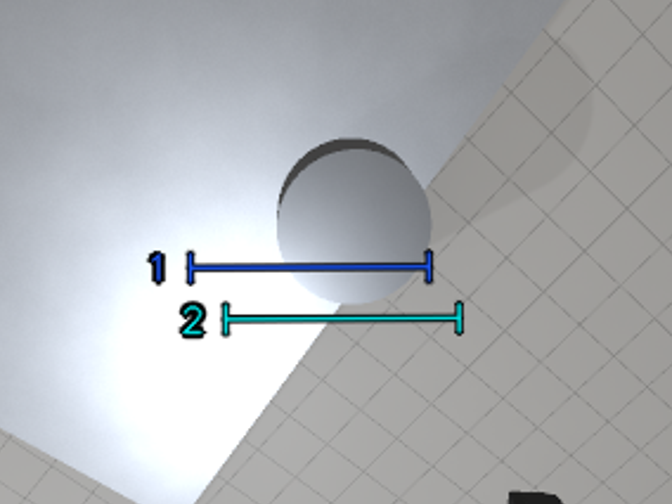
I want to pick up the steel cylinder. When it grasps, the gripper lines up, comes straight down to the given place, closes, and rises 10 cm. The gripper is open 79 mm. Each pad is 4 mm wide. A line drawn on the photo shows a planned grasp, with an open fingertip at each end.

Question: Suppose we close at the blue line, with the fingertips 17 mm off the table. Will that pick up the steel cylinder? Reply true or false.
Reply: false
